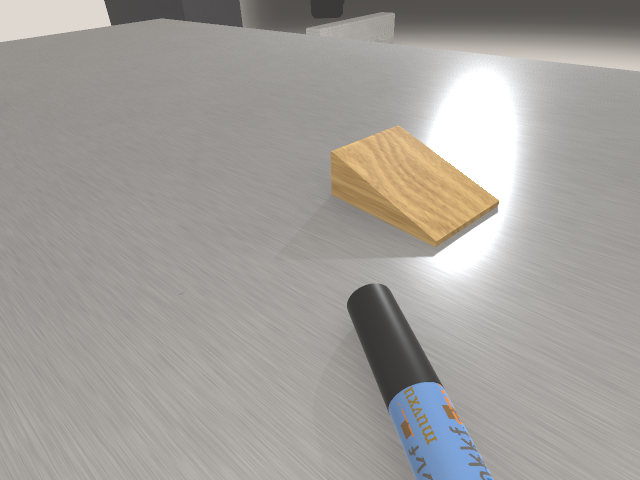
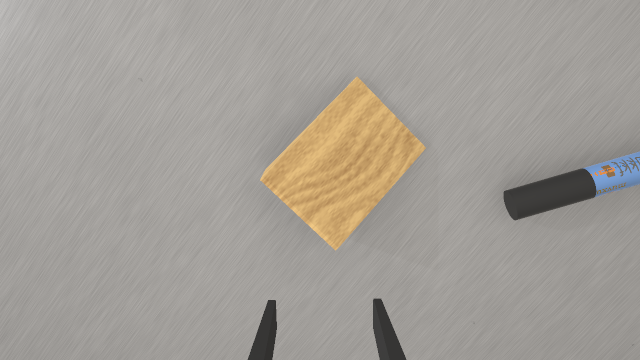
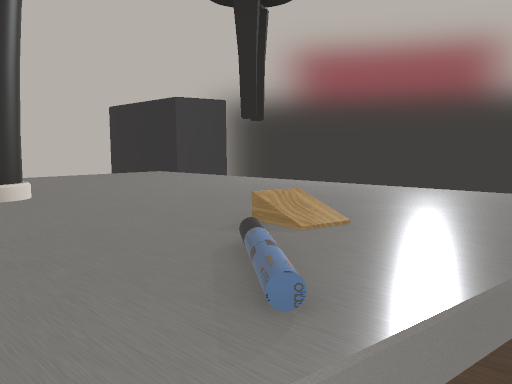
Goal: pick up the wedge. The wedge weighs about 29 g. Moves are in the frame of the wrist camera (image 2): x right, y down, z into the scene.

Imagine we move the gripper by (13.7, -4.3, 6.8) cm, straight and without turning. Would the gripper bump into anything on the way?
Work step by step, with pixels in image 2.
Path of the gripper's tip: (324, 312) to (591, 189)
Height above the table: 8.6 cm to 1.0 cm
After 14.7 cm, a finger hits the marker at (541, 202).
Answer: Yes.

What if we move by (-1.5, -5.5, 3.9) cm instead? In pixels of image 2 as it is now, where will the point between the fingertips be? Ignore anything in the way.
(289, 164)
